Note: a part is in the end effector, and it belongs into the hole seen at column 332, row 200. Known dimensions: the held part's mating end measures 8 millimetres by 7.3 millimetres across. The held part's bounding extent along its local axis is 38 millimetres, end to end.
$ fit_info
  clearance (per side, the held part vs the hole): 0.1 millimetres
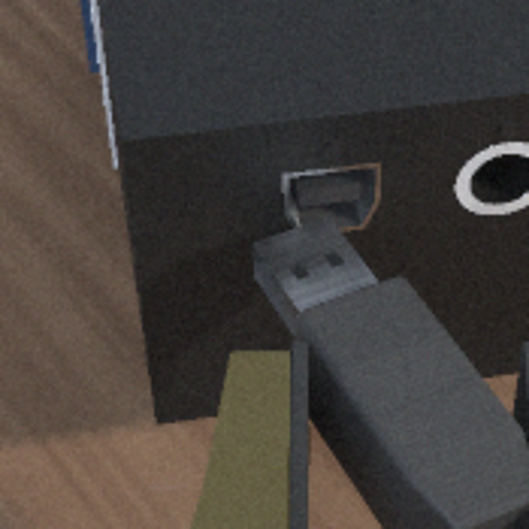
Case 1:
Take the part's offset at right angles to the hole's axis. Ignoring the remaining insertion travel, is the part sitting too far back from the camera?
Yes.
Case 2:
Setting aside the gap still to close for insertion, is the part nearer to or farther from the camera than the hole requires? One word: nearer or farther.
farther
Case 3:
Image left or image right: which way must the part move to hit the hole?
Image right
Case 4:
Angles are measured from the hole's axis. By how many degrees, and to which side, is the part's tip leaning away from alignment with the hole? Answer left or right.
17 degrees, left
